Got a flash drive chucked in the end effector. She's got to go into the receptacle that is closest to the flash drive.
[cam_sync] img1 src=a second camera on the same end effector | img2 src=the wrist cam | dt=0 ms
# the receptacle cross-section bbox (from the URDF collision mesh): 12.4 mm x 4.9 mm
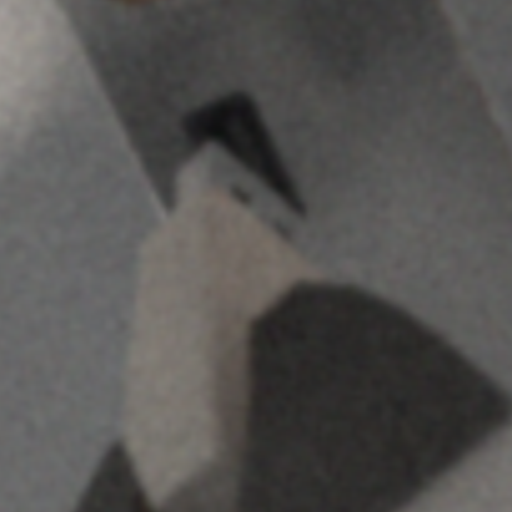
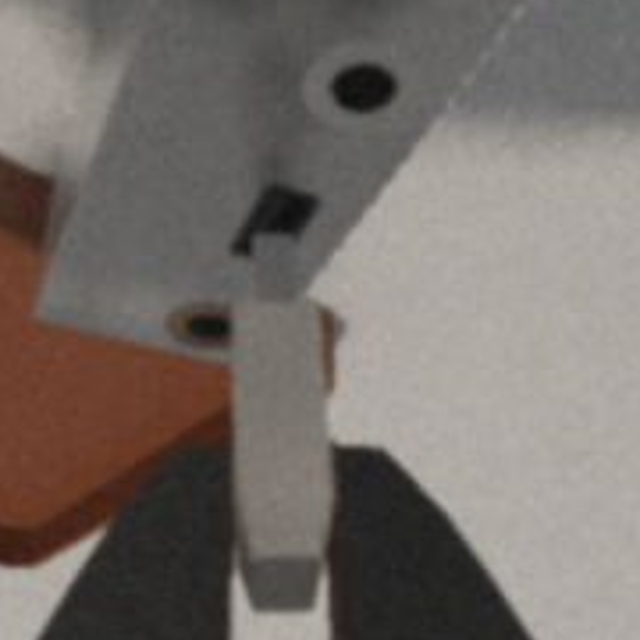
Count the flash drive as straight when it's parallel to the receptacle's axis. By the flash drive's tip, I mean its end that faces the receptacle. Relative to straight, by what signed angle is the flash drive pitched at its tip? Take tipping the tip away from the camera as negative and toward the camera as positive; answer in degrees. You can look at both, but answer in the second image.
-8°

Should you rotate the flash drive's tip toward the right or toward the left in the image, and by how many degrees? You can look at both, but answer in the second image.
Toward the right, 3°

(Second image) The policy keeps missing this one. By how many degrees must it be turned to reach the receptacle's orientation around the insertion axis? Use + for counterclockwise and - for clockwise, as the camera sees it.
-21°
